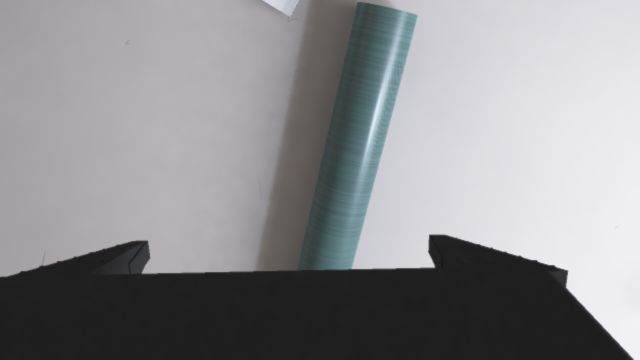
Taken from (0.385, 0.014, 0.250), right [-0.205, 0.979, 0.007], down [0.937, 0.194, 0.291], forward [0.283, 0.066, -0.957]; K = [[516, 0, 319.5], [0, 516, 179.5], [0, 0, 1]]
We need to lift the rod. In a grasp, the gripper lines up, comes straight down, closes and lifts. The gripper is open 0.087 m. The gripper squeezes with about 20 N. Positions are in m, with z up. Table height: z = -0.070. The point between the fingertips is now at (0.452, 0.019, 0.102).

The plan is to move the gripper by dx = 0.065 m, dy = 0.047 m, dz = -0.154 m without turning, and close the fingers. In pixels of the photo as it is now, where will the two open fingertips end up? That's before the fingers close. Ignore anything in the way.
(286, 252) and (422, 250)

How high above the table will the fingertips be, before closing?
0.018 m

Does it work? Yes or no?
Yes

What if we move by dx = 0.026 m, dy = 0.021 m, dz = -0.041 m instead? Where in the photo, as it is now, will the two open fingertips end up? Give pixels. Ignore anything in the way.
(224, 274) and (439, 270)

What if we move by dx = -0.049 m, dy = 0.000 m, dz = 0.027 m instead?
(136, 111) and (507, 103)

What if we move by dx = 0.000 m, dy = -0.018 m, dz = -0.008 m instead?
(100, 228) and (368, 222)
